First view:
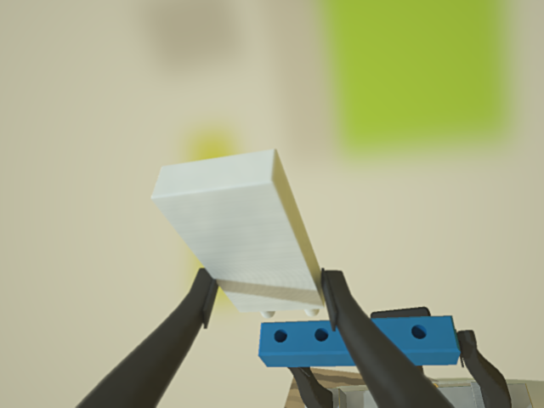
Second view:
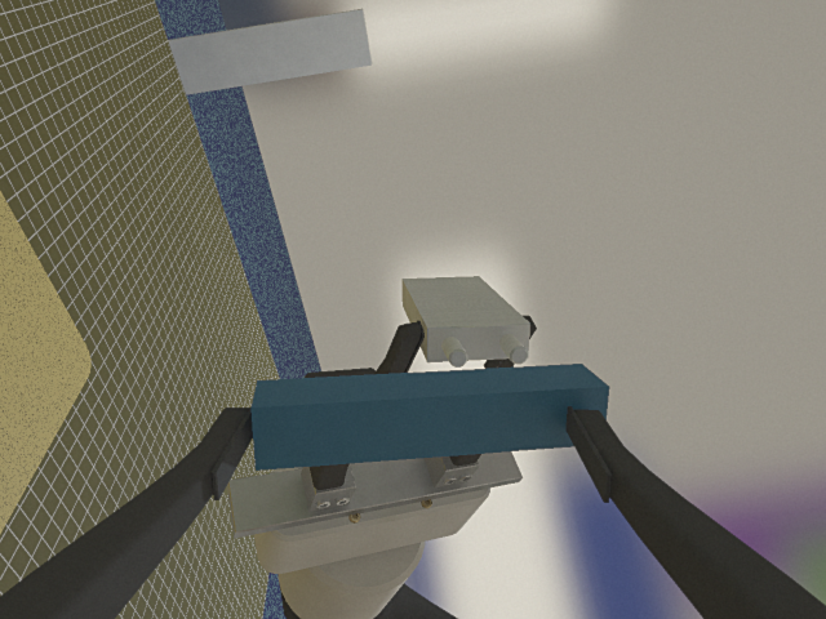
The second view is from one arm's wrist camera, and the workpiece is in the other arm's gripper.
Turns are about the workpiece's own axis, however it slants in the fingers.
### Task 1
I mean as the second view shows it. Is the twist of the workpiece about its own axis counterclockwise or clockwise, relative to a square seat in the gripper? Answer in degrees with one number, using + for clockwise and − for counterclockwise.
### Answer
-4
